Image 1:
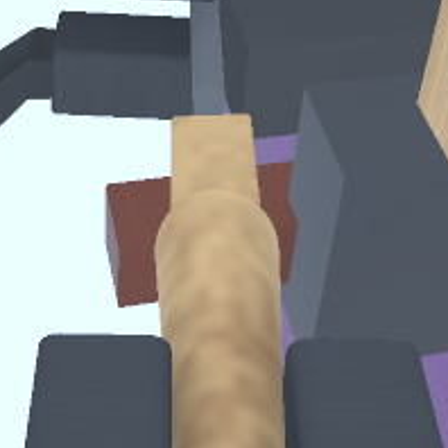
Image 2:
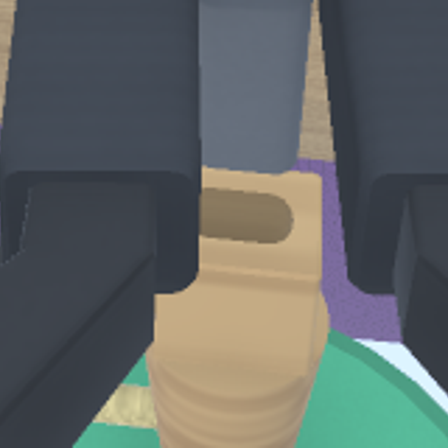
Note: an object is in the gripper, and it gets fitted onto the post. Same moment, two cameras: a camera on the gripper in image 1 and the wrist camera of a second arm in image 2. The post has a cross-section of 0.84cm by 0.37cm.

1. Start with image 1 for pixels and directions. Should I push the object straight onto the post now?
Yes. It's lined up and straight, so guide it straight on.
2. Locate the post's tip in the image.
(209,114)
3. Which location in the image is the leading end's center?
(212,162)
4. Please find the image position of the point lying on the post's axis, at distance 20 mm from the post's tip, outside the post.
(215,232)
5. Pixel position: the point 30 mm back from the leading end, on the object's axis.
(224,384)
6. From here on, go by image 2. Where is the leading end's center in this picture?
(239,215)
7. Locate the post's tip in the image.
(243,147)
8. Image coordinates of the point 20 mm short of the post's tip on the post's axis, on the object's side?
(234,292)
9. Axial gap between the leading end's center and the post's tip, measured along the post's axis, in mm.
9 mm
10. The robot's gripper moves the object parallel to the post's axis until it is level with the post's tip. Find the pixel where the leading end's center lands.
(243,147)
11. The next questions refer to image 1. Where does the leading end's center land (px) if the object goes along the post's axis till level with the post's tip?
(209,114)
